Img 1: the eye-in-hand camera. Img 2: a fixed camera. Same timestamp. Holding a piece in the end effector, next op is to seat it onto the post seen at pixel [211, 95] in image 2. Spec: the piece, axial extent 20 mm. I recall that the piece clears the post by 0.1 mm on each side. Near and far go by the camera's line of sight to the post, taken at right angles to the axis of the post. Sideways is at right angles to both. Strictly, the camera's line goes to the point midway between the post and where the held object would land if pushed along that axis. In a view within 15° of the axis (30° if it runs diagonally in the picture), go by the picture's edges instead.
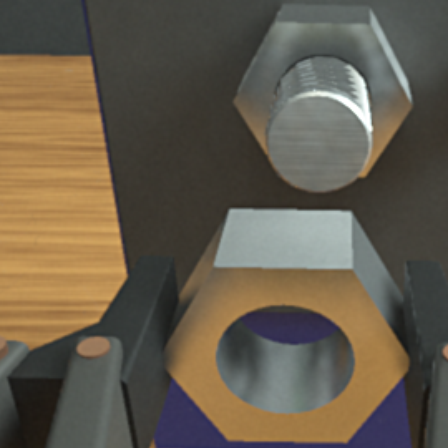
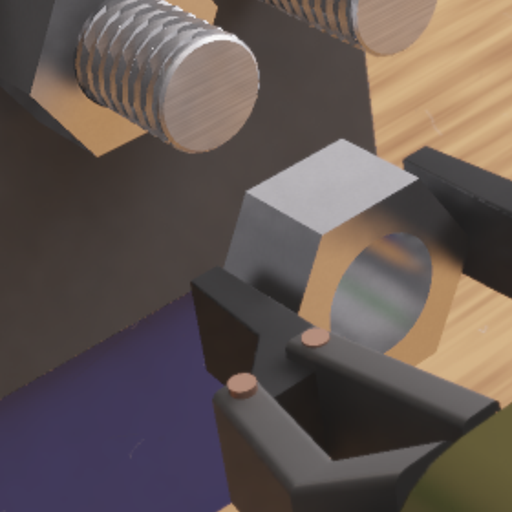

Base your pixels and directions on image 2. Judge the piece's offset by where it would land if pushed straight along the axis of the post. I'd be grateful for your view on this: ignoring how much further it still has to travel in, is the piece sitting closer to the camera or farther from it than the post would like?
farther
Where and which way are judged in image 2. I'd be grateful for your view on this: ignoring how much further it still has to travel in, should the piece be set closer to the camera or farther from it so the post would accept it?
closer
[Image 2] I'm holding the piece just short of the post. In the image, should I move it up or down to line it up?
up
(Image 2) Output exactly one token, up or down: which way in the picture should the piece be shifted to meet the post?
up
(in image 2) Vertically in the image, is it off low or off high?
Low
